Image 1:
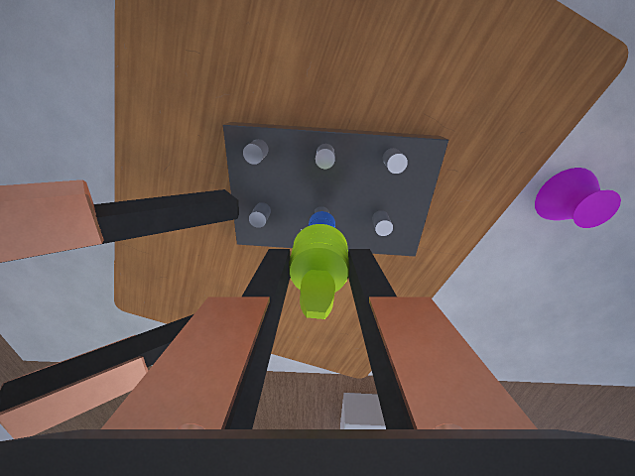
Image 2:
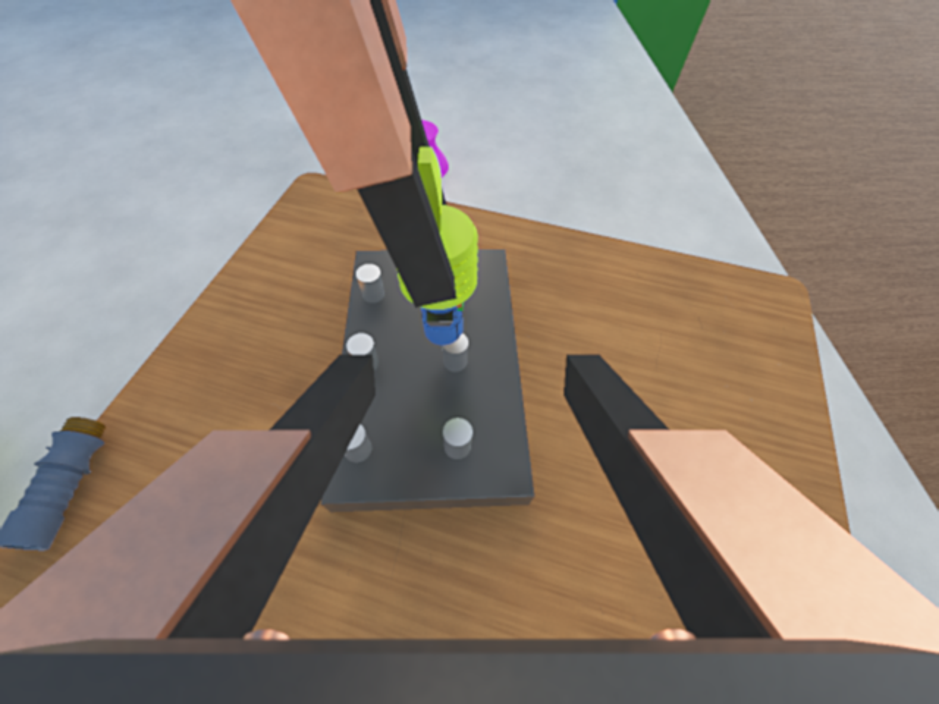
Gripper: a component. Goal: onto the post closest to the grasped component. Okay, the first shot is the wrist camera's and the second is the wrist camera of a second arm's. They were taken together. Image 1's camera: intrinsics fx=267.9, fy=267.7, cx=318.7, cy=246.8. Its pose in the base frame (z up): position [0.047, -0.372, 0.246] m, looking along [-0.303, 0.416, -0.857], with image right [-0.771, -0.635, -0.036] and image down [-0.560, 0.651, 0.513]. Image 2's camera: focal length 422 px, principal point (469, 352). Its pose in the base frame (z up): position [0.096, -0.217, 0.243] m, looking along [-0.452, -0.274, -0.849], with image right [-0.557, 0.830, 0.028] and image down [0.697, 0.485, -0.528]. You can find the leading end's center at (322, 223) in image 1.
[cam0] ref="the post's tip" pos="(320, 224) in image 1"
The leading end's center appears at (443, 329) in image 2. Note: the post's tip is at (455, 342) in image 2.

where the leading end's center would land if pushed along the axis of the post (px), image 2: (444, 341)
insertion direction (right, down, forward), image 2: [-0.03, 0.53, 0.85]
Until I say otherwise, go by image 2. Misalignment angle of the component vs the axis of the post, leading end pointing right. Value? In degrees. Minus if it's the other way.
2
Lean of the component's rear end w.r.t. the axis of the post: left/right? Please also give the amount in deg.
left, 2 degrees
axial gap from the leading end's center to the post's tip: 11.7 mm
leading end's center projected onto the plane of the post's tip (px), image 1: (322, 217)
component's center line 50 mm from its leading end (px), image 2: (437, 265)
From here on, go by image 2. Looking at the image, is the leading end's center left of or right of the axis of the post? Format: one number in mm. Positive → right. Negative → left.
-6.2
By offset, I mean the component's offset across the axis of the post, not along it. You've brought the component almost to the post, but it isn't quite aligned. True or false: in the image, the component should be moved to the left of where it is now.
False
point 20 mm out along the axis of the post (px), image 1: (320, 235)
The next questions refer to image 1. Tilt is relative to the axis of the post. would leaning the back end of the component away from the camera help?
yes
